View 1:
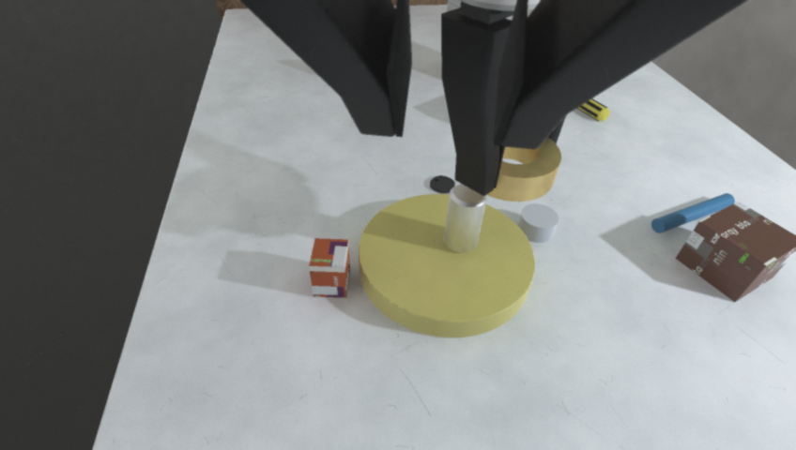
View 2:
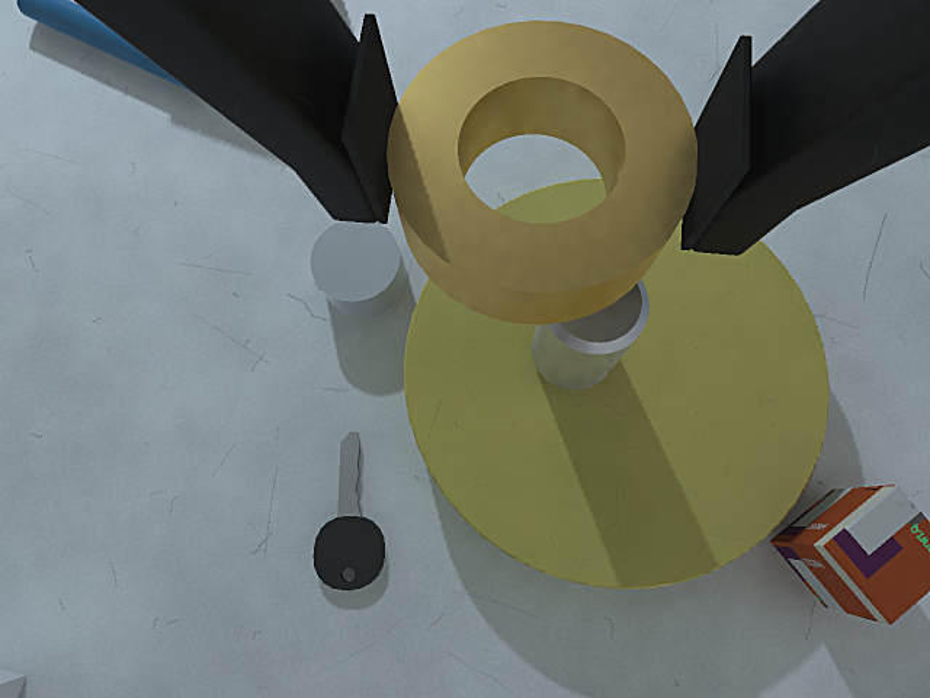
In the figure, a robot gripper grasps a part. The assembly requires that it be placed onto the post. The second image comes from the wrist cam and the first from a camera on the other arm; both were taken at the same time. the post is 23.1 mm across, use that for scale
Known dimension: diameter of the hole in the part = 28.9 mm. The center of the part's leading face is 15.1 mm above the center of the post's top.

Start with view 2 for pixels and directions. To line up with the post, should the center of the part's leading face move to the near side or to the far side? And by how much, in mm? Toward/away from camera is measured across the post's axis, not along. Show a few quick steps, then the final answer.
View 2: bottom at [533, 197], post at [597, 300]
View 1: bottom at [508, 172], post at [468, 192]
Let g be the gap along the axis, d the offset away from view 2's camera, and s the offset to the right in view 2
s ≈ -18.2 mm
In view 2 it looks 13.2 mm out along the axis: 0.37 g + 0.91 d + 0.17 s = 13.2
In view 1 it looks 15.5 mm out along the axis: 0.79 g - 0.41 d - 0.46 s = 15.5
Solving: g = 15.1 mm, d = 11.8 mm
=> Near side, 11.8 mm
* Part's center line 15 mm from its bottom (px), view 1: [513, 152]
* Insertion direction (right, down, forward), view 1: [-0.03, 0.73, 0.68]
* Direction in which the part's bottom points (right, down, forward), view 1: [-0.03, 0.72, 0.69]
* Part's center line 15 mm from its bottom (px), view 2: [540, 154]
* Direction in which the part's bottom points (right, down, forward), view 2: [0.03, 0.27, 0.96]
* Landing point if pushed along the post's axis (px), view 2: [529, 230]
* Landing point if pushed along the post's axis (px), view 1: [503, 192]
